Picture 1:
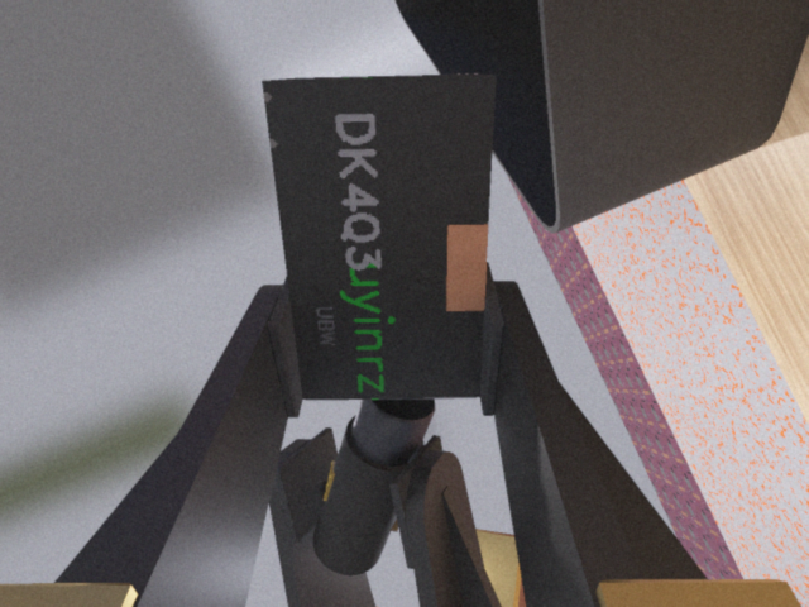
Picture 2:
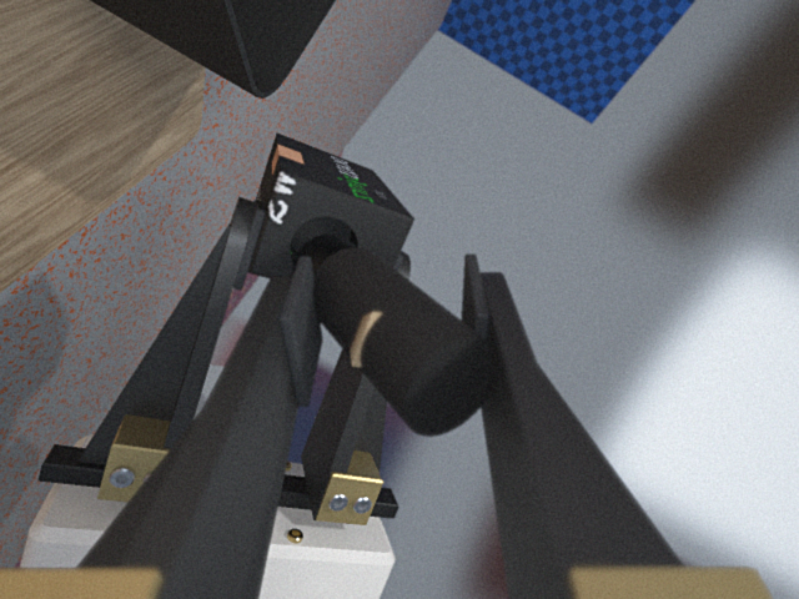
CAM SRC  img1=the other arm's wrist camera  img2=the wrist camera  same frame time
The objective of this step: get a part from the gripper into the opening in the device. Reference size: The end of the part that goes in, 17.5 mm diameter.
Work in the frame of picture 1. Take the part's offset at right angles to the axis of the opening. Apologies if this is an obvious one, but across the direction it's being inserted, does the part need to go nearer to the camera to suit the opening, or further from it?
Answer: further

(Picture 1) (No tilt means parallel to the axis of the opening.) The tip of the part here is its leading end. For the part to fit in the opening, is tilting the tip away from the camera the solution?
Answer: Yes

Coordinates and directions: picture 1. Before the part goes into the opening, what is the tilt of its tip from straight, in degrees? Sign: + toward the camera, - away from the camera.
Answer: +5°

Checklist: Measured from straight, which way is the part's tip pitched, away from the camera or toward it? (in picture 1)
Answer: The tip is pitched 5° toward the camera.

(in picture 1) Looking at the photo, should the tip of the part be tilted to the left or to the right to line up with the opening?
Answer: To the left.

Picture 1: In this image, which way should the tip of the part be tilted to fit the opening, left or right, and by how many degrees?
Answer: Left, 17 degrees

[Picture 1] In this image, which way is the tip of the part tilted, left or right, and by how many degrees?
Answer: Right, 17 degrees
